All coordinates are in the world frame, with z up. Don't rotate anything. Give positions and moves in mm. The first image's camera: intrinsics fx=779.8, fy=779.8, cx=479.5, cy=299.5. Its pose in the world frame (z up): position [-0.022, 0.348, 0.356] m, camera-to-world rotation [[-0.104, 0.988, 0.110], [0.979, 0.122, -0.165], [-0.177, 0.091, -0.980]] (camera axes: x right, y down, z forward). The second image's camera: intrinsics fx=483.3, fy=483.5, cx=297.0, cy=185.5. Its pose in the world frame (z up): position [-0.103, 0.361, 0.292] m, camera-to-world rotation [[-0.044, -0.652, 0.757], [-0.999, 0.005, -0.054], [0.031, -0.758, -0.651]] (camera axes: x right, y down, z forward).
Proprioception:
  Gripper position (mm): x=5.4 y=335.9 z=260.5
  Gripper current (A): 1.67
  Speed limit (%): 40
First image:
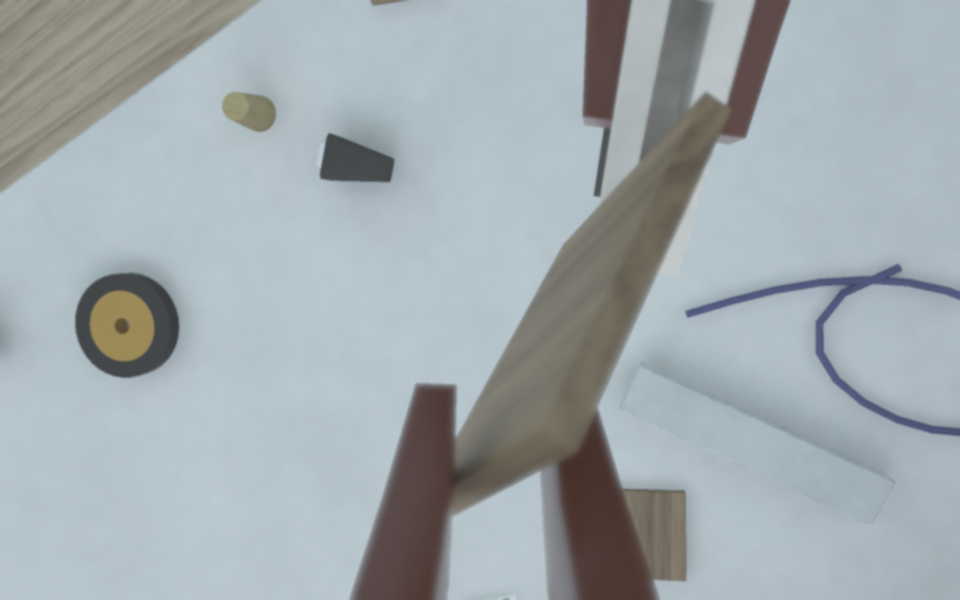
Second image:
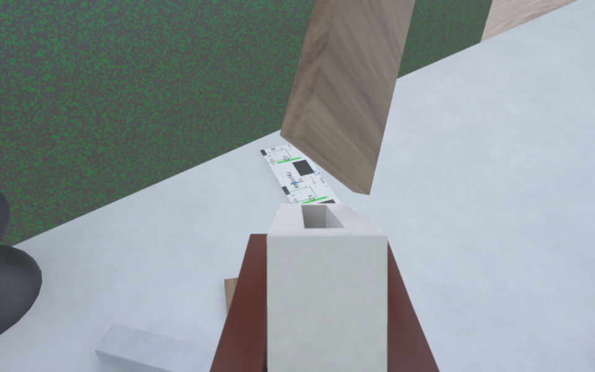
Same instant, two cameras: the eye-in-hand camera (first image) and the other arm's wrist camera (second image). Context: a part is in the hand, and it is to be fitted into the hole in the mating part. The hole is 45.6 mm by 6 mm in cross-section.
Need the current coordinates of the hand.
x=5.4 y=335.9 z=260.5
